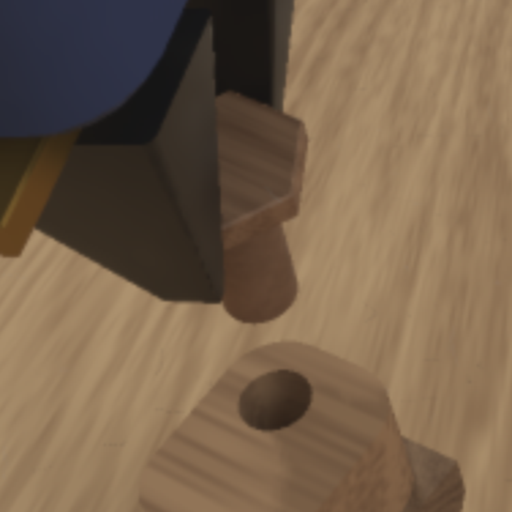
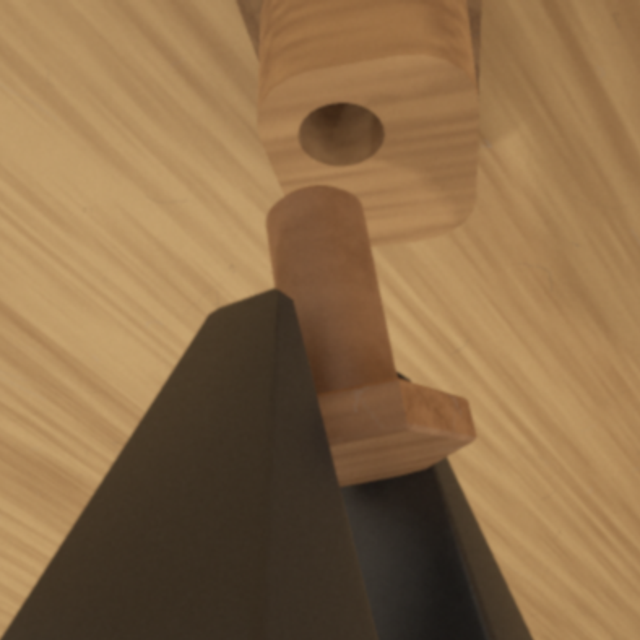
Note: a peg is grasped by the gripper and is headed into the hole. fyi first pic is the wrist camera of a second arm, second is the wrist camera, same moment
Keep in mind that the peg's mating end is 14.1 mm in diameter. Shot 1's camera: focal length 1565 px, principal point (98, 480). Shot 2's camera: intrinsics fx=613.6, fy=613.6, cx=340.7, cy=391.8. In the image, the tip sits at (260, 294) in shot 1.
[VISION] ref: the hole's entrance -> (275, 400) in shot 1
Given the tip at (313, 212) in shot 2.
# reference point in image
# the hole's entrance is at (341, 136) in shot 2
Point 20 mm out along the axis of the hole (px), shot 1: (246, 331)
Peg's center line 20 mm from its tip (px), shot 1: (239, 226)
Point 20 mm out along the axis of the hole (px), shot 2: (343, 239)
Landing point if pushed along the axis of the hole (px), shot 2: (313, 102)
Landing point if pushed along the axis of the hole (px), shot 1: (288, 365)
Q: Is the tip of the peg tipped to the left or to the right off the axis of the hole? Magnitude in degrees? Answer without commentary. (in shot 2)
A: 8 degrees left
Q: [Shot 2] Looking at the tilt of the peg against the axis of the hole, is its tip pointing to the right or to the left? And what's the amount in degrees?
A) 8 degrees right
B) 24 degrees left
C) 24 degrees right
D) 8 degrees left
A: D
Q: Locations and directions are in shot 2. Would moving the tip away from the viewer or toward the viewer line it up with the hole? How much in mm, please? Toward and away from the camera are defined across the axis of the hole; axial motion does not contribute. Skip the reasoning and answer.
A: 7.1 mm away
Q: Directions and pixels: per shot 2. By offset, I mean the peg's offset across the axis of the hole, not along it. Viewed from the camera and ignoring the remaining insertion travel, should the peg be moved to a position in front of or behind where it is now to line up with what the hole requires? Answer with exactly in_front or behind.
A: behind
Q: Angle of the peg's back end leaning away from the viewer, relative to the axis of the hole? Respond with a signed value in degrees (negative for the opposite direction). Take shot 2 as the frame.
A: 1
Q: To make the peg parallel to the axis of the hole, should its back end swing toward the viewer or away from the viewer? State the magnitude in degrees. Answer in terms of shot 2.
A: 1 degree toward
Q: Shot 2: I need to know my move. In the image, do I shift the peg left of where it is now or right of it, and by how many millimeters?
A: Right of it, 4.4 mm
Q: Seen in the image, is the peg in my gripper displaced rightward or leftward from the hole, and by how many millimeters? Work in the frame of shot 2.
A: Leftward, 4.4 mm
